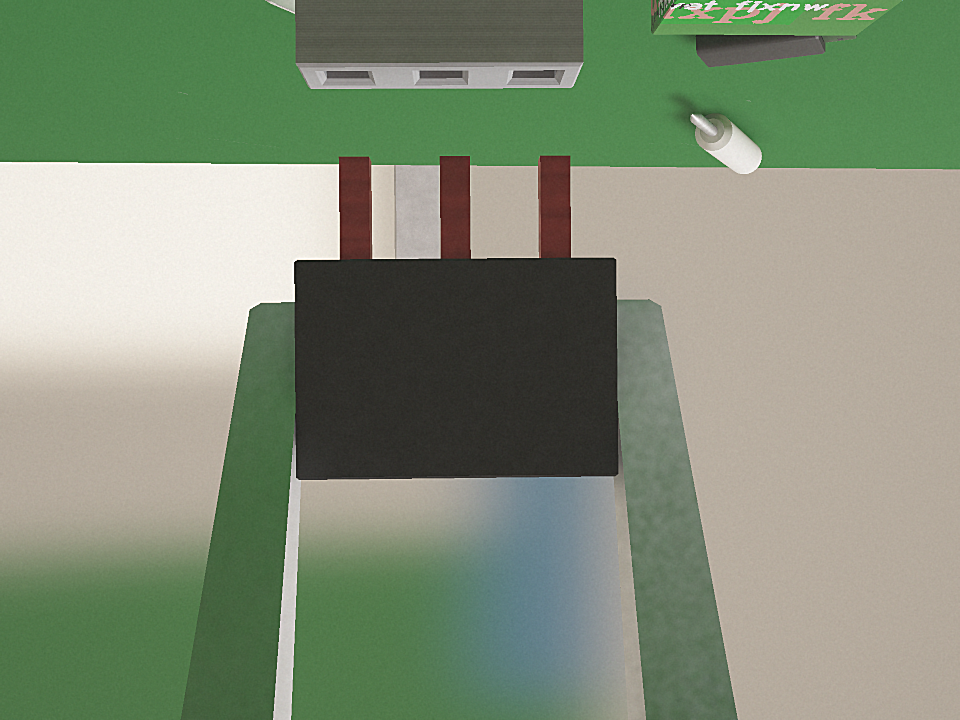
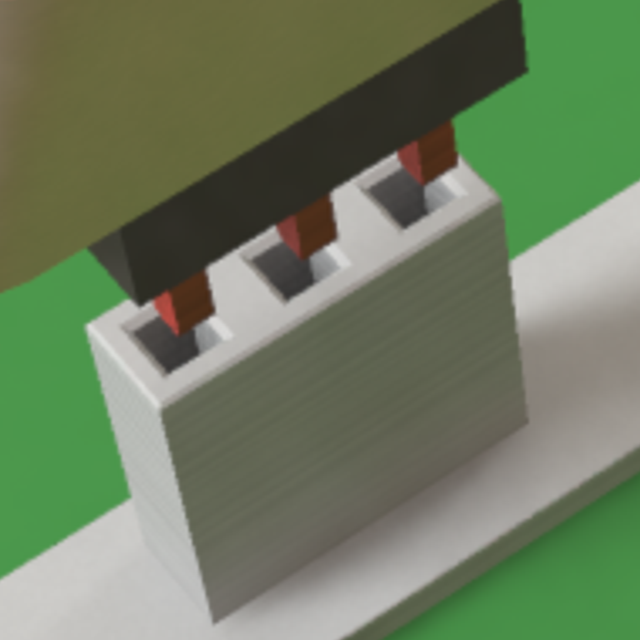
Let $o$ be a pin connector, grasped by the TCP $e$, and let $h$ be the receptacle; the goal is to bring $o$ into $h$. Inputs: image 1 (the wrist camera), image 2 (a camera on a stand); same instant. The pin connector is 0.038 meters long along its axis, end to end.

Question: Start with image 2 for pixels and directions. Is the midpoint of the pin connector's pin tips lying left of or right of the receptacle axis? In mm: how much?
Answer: right, 1.4 mm

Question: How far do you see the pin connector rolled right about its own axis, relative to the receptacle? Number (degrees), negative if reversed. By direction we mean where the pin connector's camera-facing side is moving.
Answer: 0

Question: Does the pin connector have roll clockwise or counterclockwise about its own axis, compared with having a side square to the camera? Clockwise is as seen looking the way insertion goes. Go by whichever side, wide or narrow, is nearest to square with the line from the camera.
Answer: counterclockwise

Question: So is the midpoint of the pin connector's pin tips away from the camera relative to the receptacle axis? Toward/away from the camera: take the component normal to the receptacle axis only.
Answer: no
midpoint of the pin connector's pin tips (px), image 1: (454, 158)
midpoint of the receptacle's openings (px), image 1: (440, 78)
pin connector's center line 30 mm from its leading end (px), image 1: (457, 406)
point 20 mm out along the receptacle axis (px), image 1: (442, 235)
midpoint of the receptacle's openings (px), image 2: (295, 258)
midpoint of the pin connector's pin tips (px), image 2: (308, 236)
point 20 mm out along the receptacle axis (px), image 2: (266, 109)
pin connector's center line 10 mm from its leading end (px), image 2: (294, 160)
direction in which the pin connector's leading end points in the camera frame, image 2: [0.00, 0.50, 0.86]
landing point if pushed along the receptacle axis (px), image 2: (323, 319)
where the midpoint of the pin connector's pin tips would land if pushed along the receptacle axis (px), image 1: (453, 63)
